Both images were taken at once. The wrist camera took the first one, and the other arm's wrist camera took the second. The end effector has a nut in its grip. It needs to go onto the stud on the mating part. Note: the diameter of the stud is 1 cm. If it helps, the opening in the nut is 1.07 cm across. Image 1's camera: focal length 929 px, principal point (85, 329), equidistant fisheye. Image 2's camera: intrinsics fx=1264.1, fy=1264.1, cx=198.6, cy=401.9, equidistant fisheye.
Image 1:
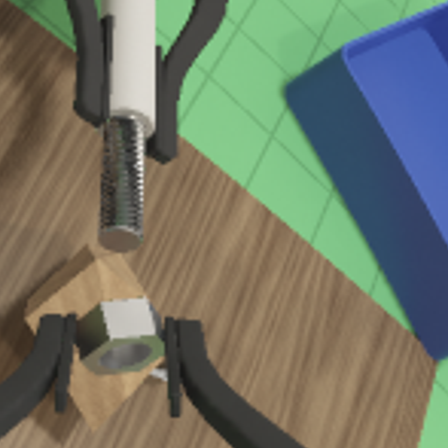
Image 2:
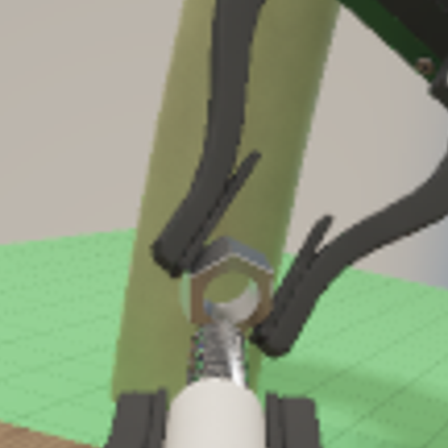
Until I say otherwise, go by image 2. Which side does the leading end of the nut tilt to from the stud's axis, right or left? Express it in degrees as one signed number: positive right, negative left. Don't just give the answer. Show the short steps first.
Leading end at (231, 298)
10 mm back along its center line: (221, 275)
If it were straight, that would be at (231, 282)
The difference has a component of 10.3 px left
At about 5.17 px/mm, that's 10.3 / 5.17 = 2.0 mm
Its back end leans asin(2.0 / 10) = 12° that way, so its leading end points right
Answer: 12

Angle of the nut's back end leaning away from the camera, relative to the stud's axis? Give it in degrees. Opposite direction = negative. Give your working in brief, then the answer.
Leading end at (231, 298)
10 mm back along its center line: (221, 275)
If it were straight, that would be at (231, 282)
The difference has a component of 7.4 px towards the camera
At about 4.94 px/mm, that's 7.4 / 4.94 = 1.5 mm
Its back end leans asin(1.5 / 10) = 9° that way, so its leading end points away from the camera
Answer: -9

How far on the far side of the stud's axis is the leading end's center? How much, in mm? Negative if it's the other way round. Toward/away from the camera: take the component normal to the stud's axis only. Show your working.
Image 2: leading end at (231, 298), stud at (218, 347)
Image 1: leading end at (116, 318), stud at (120, 241)
Let g be the gap along the axis, d the offset away from image 2's camera, and s the offset to the right in image 2
s ≈ 2.1 mm
In image 2 it looks 9.2 mm out along the axis: 0.34 g - 0.94 d + 0.01 s = 9.2
In image 1 it looks 15.6 mm out along the axis: 0.83 g + 0.42 d - 0.36 s = 15.6
Solving: g = 20.8 mm, d = -2.2 mm
Answer: -2.2
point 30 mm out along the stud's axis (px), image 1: (115, 366)
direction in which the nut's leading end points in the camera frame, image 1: [-0.20, -0.87, 0.45]
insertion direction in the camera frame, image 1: [0.05, -0.88, 0.47]
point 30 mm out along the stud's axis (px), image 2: (220, 293)
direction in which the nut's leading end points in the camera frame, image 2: [0.17, 0.51, -0.84]
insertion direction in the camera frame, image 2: [-0.03, 0.38, -0.92]
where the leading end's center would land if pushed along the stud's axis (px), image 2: (231, 335)
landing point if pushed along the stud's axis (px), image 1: (119, 233)

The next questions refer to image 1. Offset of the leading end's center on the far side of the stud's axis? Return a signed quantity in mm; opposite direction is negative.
-3.0

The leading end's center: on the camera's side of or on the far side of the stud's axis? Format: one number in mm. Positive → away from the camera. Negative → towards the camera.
-3.0
